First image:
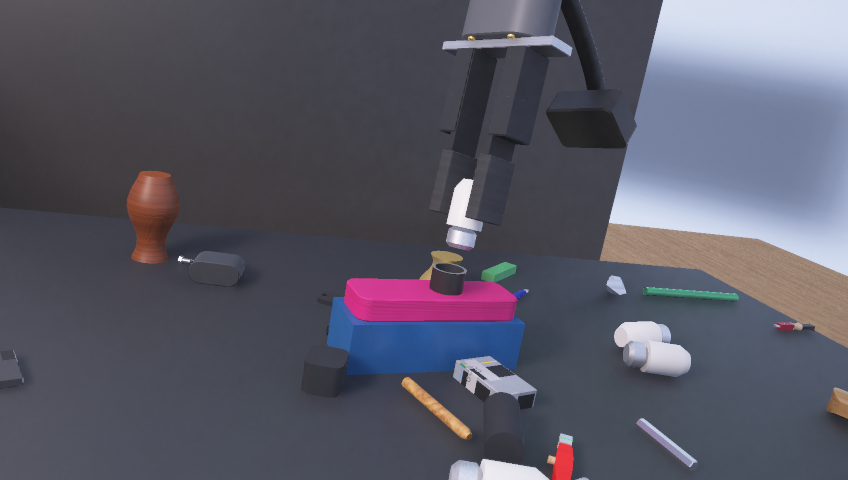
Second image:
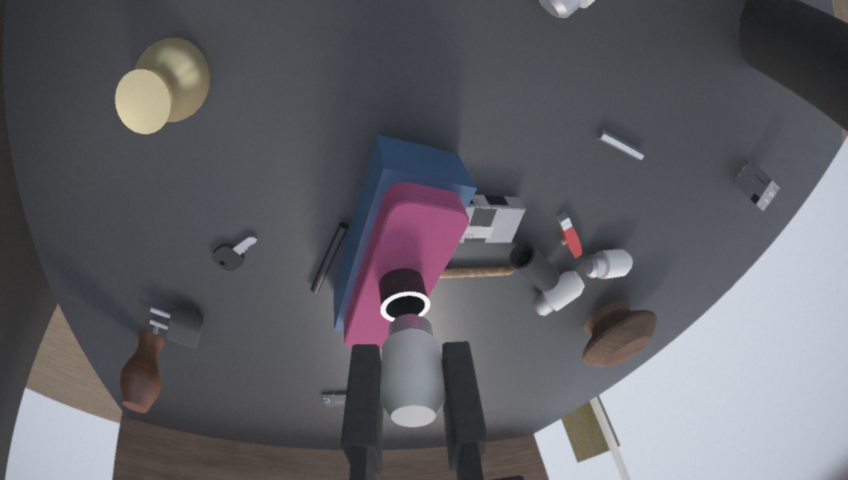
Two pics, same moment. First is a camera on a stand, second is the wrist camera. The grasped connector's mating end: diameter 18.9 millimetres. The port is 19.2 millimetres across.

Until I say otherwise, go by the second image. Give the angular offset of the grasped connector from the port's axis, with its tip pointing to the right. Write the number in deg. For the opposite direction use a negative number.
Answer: 7
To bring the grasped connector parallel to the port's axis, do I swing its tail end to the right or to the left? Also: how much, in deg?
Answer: Right, 7°
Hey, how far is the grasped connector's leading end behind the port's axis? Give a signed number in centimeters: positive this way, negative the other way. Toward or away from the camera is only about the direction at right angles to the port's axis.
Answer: -0.5
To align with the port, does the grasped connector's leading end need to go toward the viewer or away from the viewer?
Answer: Away
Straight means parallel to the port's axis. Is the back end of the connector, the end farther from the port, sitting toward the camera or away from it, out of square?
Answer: Toward the camera
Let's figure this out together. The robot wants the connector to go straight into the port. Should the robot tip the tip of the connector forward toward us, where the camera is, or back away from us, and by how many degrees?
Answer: Forward toward us, 13 degrees.
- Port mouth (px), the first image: (449, 268)
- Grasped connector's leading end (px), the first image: (458, 248)
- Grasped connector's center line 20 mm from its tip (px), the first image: (465, 218)
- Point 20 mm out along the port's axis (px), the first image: (455, 239)
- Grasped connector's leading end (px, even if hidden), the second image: (410, 325)
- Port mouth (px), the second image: (405, 307)
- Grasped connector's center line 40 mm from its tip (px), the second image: (412, 404)
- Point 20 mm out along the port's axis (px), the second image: (412, 344)
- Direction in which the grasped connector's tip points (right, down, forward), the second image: [-0.06, -0.52, 0.85]
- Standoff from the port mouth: 1.3 cm
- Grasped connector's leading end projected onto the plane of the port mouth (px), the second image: (405, 301)
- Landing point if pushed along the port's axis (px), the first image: (455, 267)
